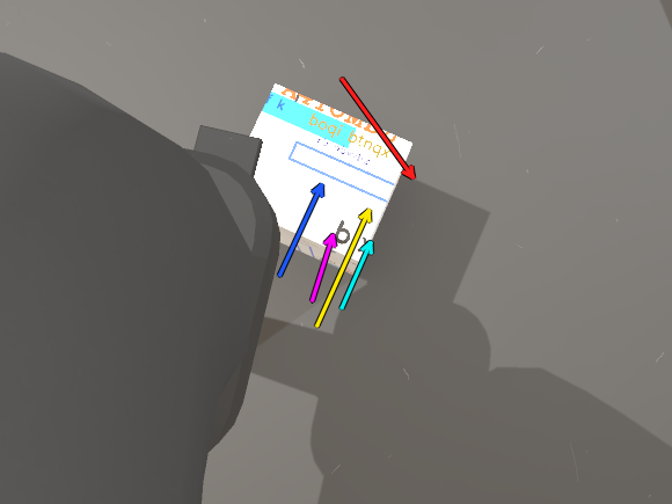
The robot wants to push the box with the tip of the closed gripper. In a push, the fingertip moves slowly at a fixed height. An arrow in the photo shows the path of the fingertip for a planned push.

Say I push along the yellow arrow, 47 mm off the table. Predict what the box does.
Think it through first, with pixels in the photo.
The push goes from (317, 325) to (368, 210).
In the photo, it goes mostly up.
The center of mass is at (319, 189).
The push's line passes right of the center of mass.
Pushing up, right of the center of mass, turns it counterclockwise.
Answer: It slides, and turns counterclockwise by about 35° (seen from above).
